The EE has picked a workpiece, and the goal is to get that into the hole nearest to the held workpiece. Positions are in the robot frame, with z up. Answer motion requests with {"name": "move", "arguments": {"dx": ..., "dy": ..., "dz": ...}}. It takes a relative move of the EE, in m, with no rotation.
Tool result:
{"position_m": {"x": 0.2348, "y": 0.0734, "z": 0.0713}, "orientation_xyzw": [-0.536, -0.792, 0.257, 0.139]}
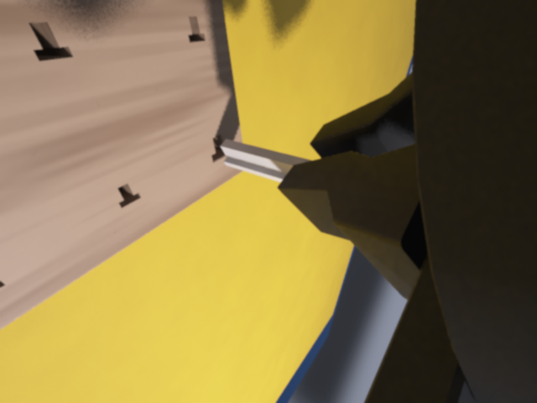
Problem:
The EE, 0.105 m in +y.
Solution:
{"name": "move", "arguments": {"dx": 0.0000, "dy": 0.1050, "dz": 0.0000}}

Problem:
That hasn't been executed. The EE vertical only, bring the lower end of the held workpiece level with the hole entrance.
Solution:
{"name": "move", "arguments": {"dx": 0.0000, "dy": 0.0000, "dz": -0.0032}}
